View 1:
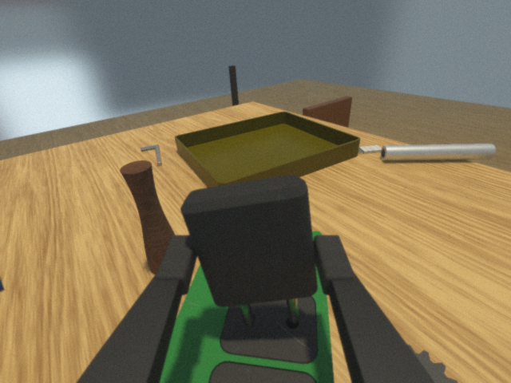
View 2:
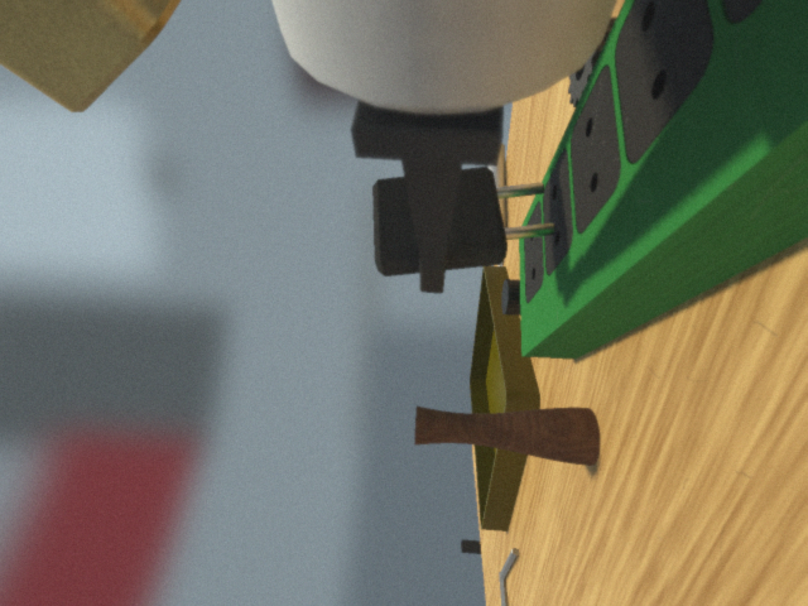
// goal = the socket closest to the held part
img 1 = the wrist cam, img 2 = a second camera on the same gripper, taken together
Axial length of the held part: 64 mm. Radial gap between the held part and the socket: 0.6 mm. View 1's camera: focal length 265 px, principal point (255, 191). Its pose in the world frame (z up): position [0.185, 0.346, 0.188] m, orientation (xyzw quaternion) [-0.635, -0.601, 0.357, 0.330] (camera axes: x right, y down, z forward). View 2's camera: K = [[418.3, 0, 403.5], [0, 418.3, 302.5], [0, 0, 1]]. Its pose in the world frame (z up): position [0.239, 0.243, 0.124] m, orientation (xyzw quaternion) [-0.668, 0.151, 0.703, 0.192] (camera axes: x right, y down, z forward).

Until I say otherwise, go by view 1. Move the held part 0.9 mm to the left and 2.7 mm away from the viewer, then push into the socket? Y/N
No. Tilt the held part's tail end 7° to the right and 4° toward the viewer, pivoting on its leading end. Turn it 9° clockwise, as seen from its tail end. Then make that move, and guide it straight in.
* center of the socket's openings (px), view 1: (270, 320)
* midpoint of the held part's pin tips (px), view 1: (272, 321)
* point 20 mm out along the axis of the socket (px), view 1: (268, 290)
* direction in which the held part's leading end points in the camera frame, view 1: [0.18, 0.87, 0.46]
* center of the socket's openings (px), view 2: (556, 214)
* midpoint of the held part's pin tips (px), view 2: (548, 207)
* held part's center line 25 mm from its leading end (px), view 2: (479, 215)
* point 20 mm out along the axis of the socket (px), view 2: (501, 213)
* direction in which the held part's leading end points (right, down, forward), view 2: [0.99, -0.10, -0.07]
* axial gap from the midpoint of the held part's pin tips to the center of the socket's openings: 3.4 mm
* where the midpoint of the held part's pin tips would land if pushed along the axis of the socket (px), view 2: (557, 208)
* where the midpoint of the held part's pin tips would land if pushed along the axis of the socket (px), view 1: (272, 326)

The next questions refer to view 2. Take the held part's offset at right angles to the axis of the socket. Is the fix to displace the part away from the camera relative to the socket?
Yes
